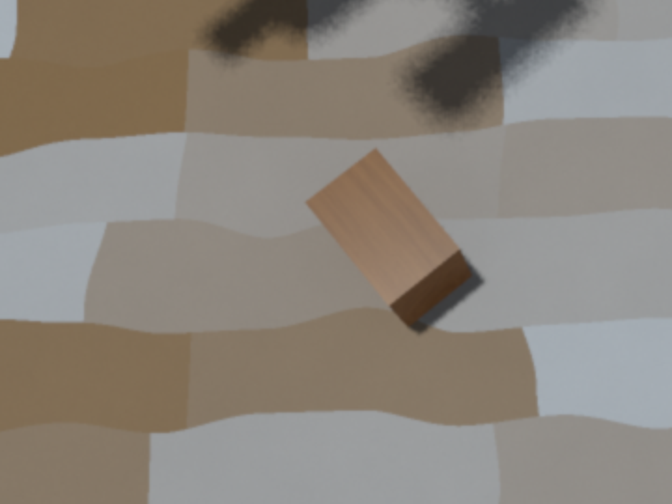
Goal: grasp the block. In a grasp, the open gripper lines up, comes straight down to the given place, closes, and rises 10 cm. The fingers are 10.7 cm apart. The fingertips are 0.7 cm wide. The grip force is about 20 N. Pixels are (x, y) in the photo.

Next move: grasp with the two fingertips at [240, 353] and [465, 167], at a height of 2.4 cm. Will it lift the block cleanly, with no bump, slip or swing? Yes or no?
Yes
